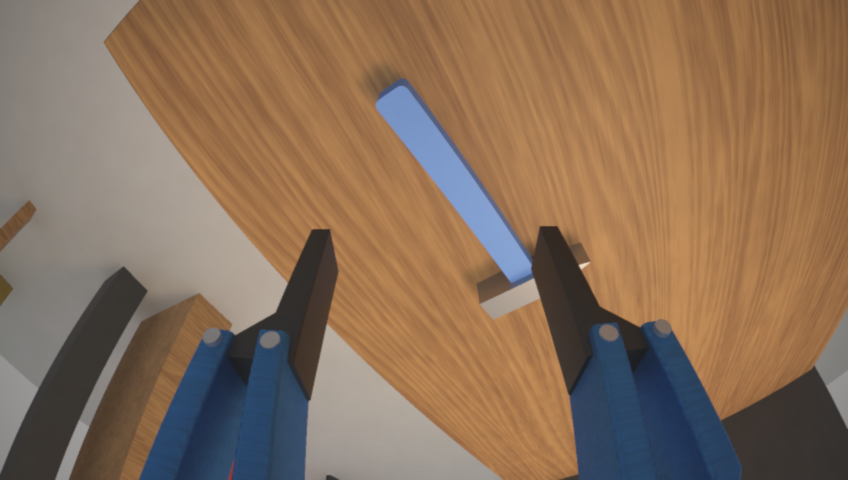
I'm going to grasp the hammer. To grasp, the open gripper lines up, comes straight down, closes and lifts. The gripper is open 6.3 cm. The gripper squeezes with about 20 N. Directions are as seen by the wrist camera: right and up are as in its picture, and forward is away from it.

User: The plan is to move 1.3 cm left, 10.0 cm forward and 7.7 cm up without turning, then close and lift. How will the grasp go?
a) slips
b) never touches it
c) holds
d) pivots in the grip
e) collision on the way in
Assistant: d

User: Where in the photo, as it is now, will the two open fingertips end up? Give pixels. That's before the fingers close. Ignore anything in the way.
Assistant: (354, 117) and (460, 114)

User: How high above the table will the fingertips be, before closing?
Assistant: 1.5 cm
